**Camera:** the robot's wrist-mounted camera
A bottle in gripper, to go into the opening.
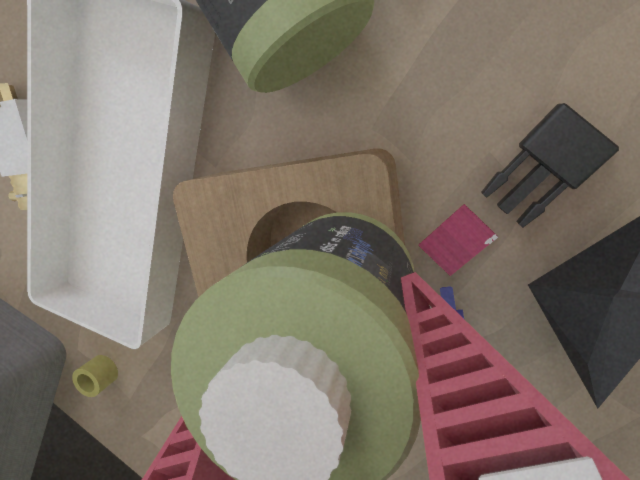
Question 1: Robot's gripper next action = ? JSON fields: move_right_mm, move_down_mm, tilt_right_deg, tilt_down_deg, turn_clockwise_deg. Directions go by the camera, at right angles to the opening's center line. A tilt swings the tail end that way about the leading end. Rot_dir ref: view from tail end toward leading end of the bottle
{"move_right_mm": -22.4, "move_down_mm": -2.0, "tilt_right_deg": -3, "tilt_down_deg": 5, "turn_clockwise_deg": 0}

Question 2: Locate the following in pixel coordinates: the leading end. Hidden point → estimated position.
[346, 278]

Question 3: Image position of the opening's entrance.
[305, 264]

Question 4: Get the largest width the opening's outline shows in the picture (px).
128 px

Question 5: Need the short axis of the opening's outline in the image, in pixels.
114 px

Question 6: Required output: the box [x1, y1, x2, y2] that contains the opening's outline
[246, 201, 369, 322]

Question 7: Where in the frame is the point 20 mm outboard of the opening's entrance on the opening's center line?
[291, 279]

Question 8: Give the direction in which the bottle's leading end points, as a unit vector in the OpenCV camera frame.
[0.22, -0.20, 0.96]

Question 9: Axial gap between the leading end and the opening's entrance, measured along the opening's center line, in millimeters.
7.0 mm

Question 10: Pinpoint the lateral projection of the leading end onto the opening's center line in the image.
[300, 269]

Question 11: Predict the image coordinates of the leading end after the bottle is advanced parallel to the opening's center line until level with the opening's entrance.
[349, 273]
